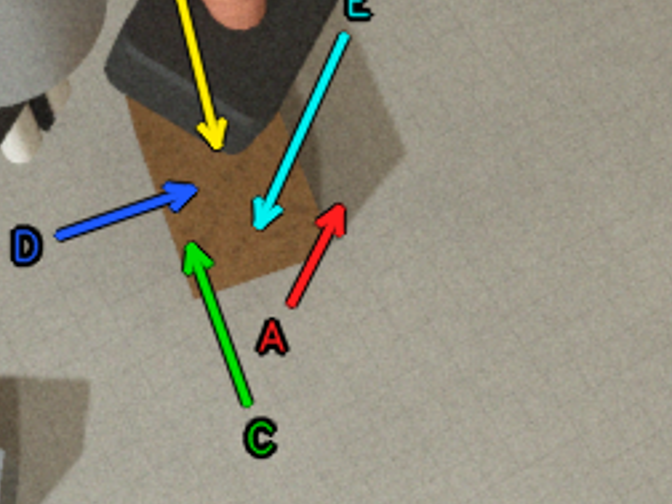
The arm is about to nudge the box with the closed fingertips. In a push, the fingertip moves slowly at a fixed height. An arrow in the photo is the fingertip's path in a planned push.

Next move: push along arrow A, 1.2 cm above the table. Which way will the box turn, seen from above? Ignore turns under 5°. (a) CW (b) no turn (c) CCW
c
